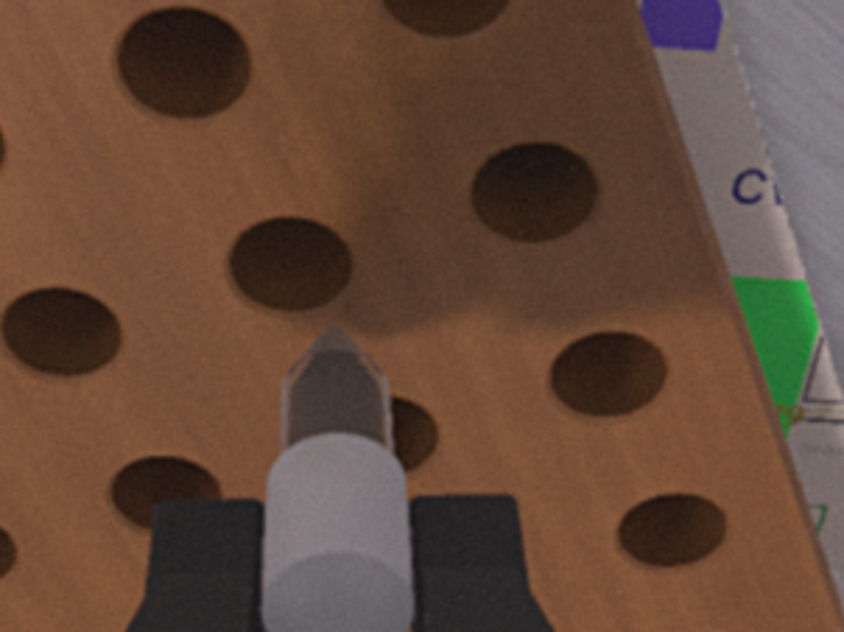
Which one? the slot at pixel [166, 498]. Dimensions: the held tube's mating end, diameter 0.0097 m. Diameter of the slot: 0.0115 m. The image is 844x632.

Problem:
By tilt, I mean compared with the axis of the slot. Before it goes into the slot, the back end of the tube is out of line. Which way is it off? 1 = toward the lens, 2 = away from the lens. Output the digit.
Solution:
1
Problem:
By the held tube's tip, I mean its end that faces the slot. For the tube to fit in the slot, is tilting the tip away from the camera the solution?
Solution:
No
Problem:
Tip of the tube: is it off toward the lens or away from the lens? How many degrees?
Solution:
Away from the lens, 7°
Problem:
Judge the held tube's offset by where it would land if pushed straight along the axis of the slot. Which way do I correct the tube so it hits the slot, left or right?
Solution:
left
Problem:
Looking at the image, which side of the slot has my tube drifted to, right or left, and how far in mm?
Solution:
Right, 15.0 mm
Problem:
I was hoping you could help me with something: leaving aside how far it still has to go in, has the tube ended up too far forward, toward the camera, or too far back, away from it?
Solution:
forward
